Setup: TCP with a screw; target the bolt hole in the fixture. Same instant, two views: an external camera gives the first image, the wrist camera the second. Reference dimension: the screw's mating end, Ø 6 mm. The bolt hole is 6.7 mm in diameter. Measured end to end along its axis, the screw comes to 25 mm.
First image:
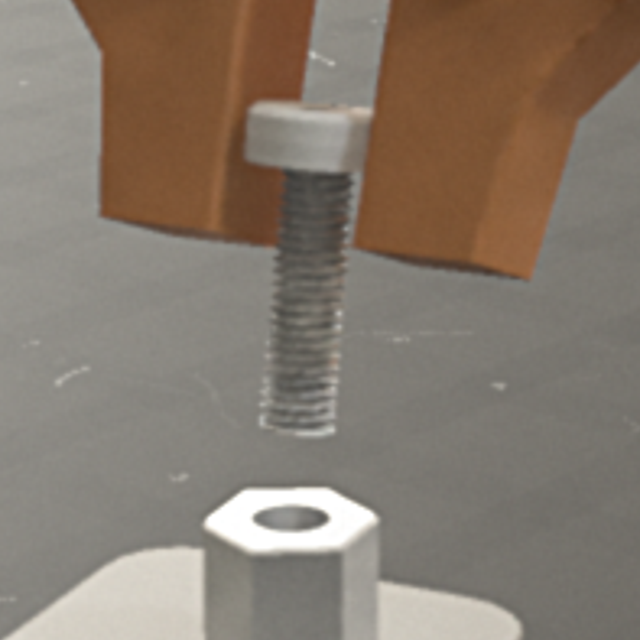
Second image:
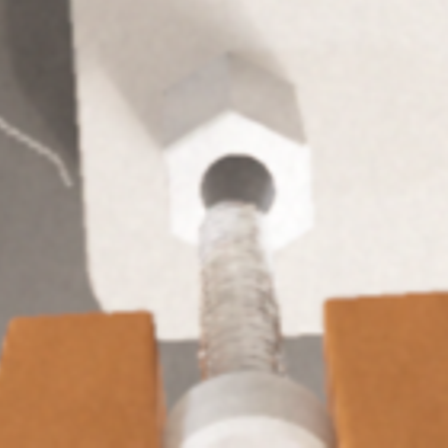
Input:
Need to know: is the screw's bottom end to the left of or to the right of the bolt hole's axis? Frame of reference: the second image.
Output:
Left

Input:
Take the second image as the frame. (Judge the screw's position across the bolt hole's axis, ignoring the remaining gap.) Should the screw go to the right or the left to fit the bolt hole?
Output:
It should go to the right.

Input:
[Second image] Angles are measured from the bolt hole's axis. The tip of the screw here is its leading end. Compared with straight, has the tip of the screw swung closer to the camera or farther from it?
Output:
closer

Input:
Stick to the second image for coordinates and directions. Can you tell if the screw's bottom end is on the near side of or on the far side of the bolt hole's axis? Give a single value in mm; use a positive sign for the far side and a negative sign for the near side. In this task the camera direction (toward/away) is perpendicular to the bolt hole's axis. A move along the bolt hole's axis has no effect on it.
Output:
0
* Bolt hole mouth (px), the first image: (290, 518)
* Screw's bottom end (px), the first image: (297, 430)
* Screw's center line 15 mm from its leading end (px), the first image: (312, 238)
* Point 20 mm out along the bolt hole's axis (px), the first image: (288, 275)
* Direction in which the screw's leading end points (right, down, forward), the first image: [-0.08, 0.98, 0.16]
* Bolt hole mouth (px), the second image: (238, 190)
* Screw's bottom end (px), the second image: (233, 232)
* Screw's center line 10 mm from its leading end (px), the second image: (240, 325)
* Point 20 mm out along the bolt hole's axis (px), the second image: (250, 320)
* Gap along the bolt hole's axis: 8 mm
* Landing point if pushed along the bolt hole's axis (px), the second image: (229, 188)
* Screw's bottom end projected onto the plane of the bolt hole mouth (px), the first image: (297, 520)

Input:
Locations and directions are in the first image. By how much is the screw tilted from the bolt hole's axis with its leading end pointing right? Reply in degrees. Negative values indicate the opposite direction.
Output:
-5

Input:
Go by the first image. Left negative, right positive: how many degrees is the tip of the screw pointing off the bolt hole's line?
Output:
-5°

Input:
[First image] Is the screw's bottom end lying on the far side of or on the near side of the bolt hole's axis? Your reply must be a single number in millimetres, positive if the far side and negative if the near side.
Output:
0
